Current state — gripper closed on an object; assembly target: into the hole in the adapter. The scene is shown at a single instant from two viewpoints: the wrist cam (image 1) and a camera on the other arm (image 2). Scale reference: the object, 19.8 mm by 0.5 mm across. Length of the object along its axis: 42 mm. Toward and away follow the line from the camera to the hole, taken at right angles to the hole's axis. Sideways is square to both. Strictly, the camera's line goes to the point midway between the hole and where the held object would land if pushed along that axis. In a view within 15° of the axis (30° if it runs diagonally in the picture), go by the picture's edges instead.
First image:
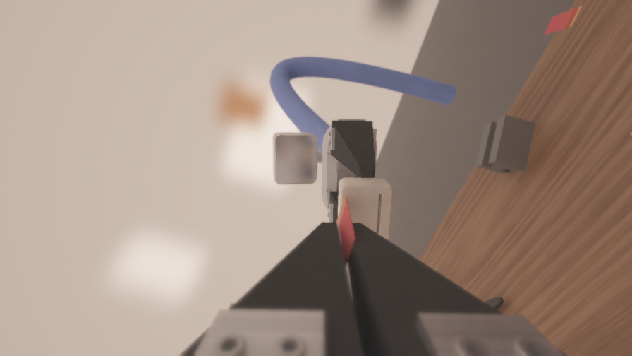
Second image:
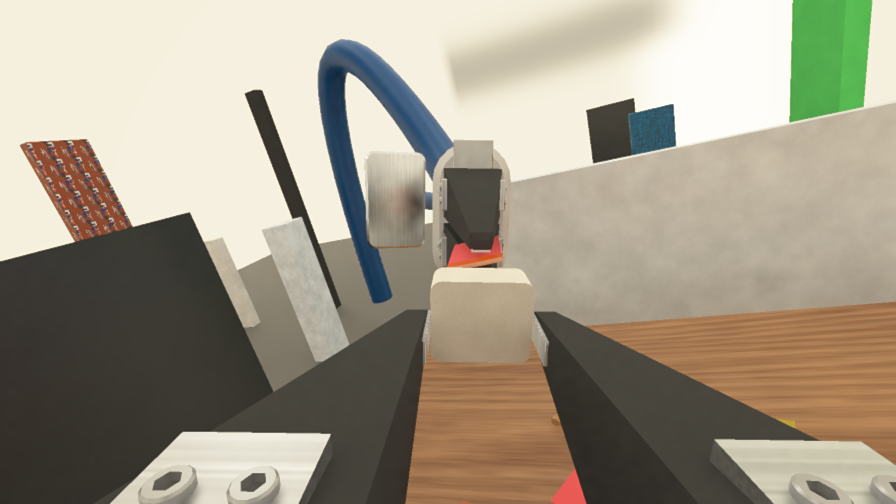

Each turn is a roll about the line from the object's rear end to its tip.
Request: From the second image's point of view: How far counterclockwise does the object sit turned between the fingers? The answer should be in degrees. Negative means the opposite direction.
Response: 14
